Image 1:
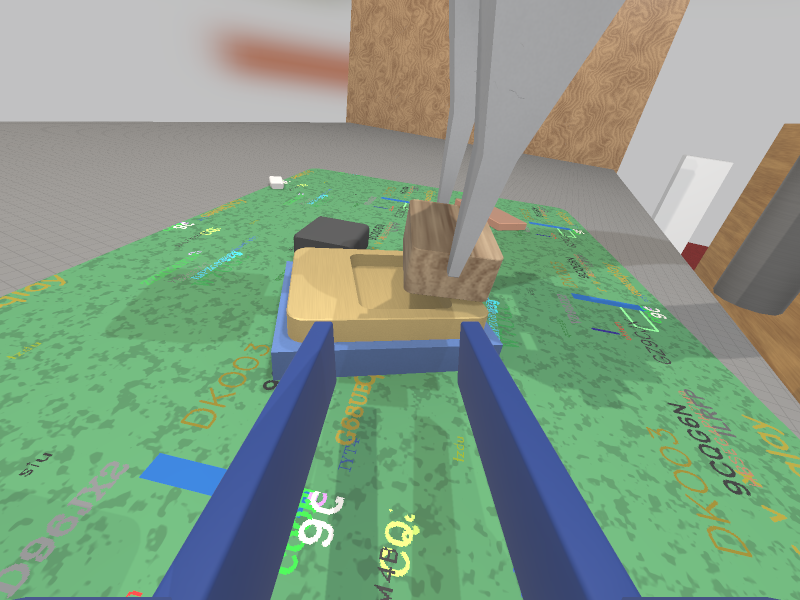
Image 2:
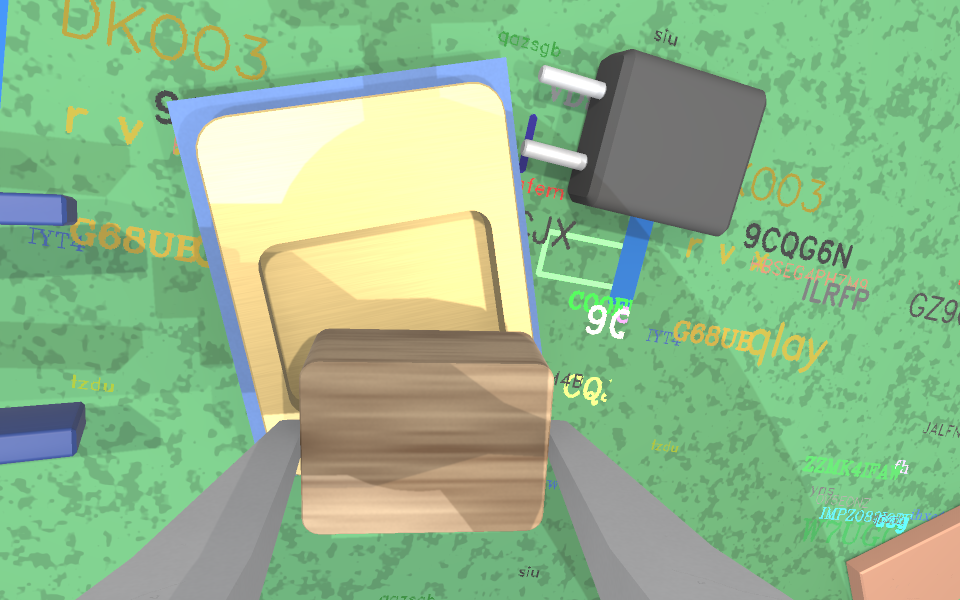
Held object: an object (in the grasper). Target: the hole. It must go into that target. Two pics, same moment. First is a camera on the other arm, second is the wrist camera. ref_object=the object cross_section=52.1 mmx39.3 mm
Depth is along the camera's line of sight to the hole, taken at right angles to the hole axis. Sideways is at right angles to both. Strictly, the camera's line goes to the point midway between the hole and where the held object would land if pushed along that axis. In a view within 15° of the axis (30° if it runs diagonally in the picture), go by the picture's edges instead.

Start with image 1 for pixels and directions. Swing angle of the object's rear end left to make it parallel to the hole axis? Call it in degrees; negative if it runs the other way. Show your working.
Leading end at [441, 266]
20 mm back along its center line: [450, 231]
If it were straight, that would be at [448, 229]
The difference has a component of 1.7 px right
At about 2.1 px/mm, that's 1.7 / 2.1 = 0.8 mm
Its rear end leans asin(0.8 / 20) = 2° that way, so its leading end points left
Answer: 2
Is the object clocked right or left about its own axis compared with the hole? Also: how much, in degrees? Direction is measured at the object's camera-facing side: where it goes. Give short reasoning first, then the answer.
Across its leading end, its midline runs from [403, 261] to [478, 271]
Matched to the hole, that would run from [403, 265] to [476, 267]
So it's rolled about 11° left
Answer: 11 degrees left
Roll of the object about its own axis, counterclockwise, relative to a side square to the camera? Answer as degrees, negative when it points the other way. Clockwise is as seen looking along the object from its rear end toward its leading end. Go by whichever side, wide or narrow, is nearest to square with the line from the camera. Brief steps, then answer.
Across its leading end, its midline runs from [403, 261] to [478, 271]
Square to the camera, that would run from [404, 256] to [478, 276]
So it's rolled about 13° counterclockwise
Answer: 13
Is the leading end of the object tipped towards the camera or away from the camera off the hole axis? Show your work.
If it were straight, the object would be seen about 66° from end-on
It's seen about 59° from end-on
Its rear end leans 66 - 59 = 7° towards the camera, so its leading end points away from the camera
Answer: Away
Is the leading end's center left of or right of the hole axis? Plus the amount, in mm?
20.9 mm right
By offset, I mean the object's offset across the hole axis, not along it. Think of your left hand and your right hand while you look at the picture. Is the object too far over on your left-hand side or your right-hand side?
It's too far over on the right-hand side.
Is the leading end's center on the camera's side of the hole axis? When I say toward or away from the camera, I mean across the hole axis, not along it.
No
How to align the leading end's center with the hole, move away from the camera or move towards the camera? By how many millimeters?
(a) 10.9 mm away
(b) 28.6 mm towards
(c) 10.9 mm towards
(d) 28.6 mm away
c
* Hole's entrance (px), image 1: [396, 278]
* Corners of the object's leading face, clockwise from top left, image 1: [402, 236], [470, 245], [488, 303], [403, 292]
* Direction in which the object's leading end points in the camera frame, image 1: [-0.15, 0.79, 0.60]
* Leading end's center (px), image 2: [424, 406]
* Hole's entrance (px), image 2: [391, 313]
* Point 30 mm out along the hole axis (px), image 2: [408, 351]
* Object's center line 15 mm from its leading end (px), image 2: [426, 434]
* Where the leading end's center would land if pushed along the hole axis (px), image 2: [421, 398]
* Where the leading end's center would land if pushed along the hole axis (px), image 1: [439, 275]
